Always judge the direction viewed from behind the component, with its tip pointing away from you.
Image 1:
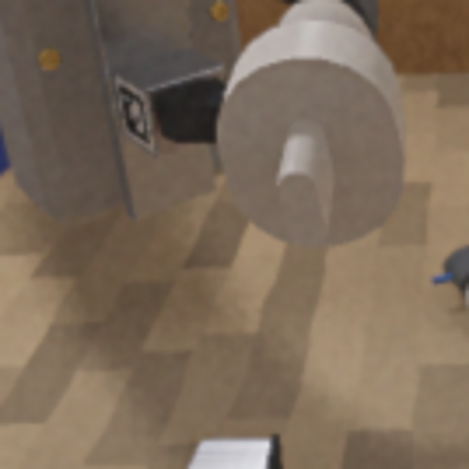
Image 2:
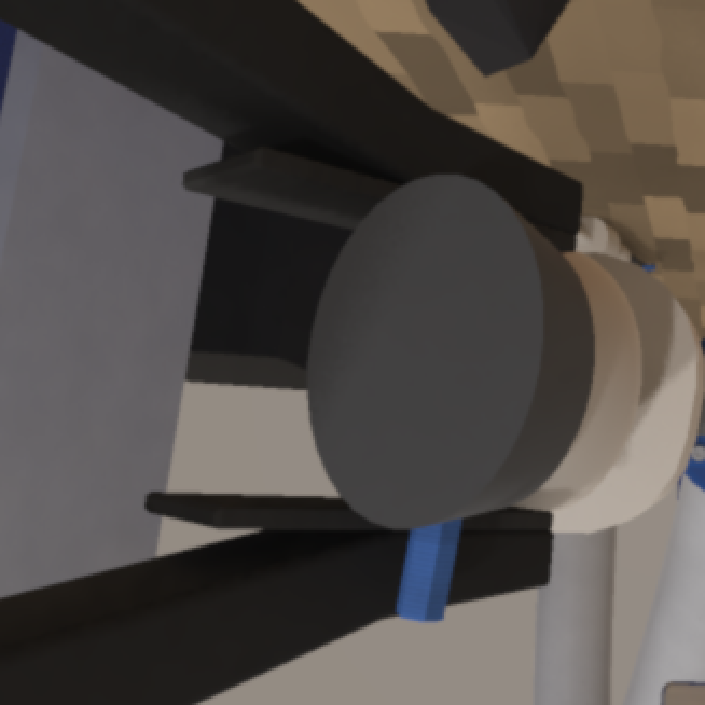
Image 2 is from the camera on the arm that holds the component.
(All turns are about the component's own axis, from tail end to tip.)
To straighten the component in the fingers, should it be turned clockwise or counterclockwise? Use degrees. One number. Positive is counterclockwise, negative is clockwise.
6
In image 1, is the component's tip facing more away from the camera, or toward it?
toward
